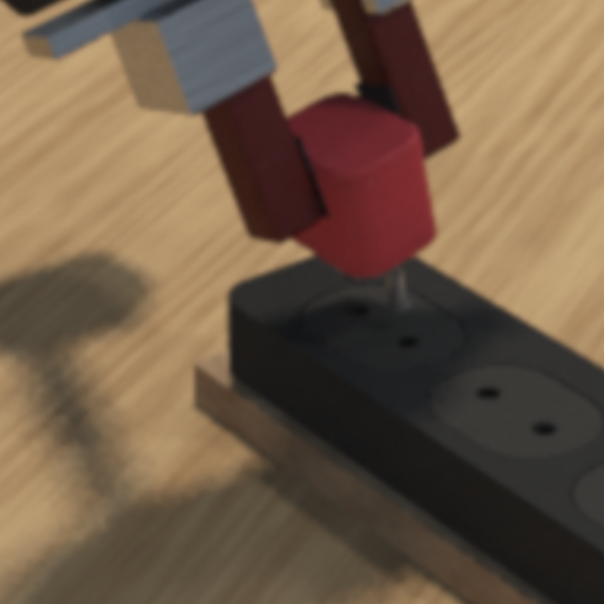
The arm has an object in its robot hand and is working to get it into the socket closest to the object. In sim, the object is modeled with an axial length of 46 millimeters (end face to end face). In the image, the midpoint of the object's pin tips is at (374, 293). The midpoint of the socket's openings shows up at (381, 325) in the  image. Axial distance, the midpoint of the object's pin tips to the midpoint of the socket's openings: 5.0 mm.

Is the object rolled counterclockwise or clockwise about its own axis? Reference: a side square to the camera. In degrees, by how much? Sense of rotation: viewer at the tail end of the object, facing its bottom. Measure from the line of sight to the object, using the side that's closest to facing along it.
Counterclockwise, 32 degrees

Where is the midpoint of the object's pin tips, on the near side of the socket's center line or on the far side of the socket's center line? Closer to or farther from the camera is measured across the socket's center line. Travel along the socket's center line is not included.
Far side

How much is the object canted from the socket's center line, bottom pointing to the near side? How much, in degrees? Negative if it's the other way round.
-7

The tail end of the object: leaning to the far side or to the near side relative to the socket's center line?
Near side
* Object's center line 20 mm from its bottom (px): (360, 223)
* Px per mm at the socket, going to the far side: 2.1
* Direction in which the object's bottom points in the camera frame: [0.16, 0.89, 0.43]
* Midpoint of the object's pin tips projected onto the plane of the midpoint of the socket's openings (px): (374, 312)
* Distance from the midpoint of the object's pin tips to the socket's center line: 6 mm
